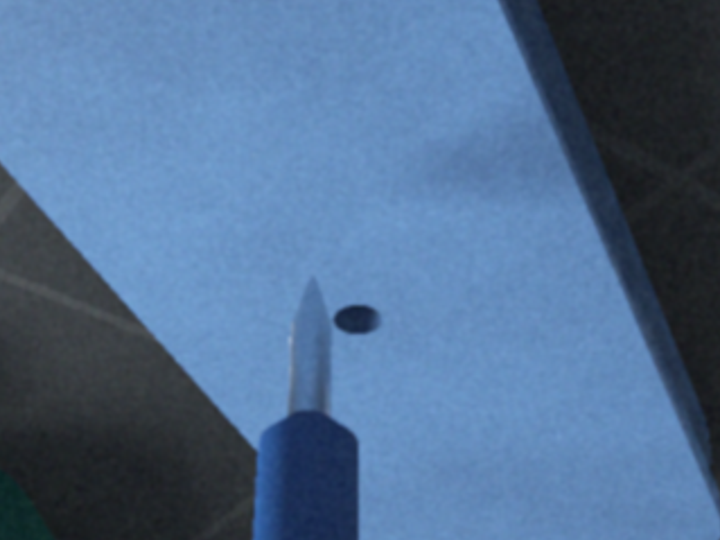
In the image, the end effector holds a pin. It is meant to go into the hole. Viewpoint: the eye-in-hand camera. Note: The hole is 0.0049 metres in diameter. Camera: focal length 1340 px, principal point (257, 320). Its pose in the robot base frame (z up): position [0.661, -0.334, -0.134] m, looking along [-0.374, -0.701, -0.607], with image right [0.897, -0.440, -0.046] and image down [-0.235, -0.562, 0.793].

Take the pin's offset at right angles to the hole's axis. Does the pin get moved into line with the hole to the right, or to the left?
right

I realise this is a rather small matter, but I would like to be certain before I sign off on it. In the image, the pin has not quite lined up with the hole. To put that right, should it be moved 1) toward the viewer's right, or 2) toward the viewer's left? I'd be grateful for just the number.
1

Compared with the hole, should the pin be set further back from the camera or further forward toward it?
Further back

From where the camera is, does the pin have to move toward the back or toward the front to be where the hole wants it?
back

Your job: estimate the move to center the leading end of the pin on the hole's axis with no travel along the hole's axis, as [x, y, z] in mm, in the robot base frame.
[-3.1, -17.3, 0.0]

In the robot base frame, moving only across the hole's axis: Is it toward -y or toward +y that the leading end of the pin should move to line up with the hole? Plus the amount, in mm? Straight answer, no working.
17.3 mm -y

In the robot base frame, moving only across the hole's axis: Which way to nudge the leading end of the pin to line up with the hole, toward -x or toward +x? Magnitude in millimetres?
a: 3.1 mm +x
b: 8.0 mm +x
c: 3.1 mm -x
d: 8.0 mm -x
c

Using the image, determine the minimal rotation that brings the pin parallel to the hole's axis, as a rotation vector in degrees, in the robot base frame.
[0, 0, 0]

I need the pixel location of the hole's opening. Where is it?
(357, 319)

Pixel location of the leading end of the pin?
(313, 278)

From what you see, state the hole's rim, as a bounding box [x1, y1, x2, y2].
[333, 304, 382, 334]

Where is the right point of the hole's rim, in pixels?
(382, 320)

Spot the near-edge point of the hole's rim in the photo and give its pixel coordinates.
(358, 304)

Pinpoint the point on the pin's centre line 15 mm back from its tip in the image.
(309, 425)

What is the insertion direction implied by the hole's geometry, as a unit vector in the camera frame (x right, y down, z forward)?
[0.05, -0.79, 0.61]

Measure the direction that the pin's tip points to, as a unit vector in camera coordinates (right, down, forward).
[0.05, -0.79, 0.61]

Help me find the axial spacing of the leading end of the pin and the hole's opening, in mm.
8.6

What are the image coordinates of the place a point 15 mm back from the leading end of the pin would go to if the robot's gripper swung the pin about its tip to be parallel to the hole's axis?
(309, 425)

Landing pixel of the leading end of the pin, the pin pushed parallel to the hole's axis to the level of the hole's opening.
(315, 203)
